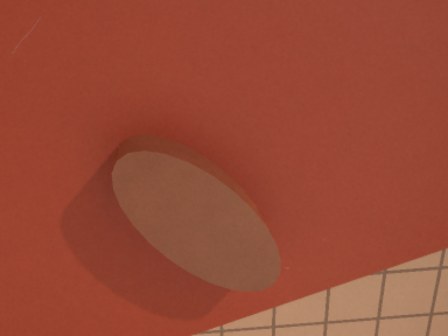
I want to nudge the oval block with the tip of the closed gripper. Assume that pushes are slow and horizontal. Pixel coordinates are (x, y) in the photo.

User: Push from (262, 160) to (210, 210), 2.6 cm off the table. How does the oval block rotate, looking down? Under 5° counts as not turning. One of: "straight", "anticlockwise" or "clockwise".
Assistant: straight
